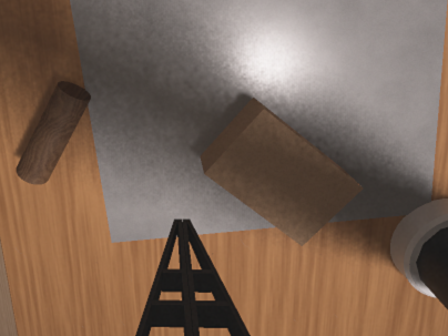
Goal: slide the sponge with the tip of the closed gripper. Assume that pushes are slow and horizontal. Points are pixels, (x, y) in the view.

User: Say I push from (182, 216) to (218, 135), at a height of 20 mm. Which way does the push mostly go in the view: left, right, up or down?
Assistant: up

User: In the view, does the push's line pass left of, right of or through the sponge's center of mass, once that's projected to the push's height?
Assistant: Left of it

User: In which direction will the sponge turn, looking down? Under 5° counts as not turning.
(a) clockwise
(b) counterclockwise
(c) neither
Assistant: a
